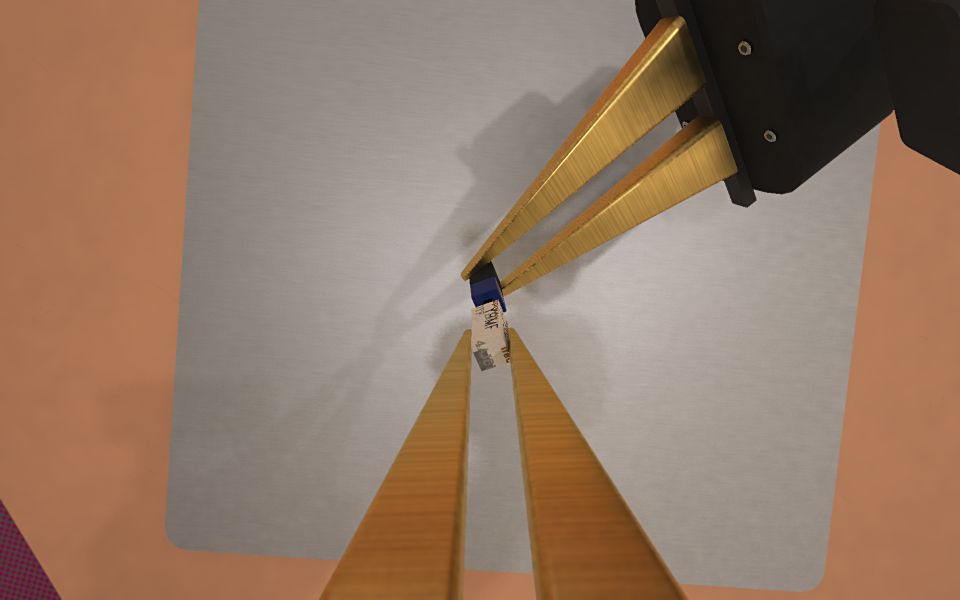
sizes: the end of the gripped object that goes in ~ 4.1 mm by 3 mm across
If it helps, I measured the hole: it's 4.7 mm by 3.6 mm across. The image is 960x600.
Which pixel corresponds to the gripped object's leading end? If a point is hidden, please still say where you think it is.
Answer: (489, 306)
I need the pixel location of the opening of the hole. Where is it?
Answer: (489, 304)
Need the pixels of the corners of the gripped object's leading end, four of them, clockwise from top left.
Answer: (483, 303), (491, 300), (495, 310), (487, 312)
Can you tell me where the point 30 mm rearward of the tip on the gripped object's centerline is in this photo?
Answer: (491, 349)
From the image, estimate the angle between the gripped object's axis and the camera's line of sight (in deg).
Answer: 26°
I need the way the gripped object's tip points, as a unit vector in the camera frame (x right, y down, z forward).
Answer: [0.00, -0.42, 0.91]
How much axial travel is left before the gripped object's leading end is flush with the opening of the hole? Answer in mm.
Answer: 1.4 mm
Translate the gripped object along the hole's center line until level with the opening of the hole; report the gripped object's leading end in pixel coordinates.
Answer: (488, 304)
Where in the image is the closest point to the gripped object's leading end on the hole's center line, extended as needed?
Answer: (489, 306)
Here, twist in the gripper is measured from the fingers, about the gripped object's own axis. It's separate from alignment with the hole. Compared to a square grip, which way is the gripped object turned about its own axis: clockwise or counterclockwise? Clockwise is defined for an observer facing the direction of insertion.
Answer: counterclockwise
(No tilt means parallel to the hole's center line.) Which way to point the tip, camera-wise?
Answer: Toward the camera.
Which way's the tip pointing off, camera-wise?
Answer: Away from the camera.
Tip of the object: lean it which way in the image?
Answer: Left
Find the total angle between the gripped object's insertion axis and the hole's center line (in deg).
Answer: 7°
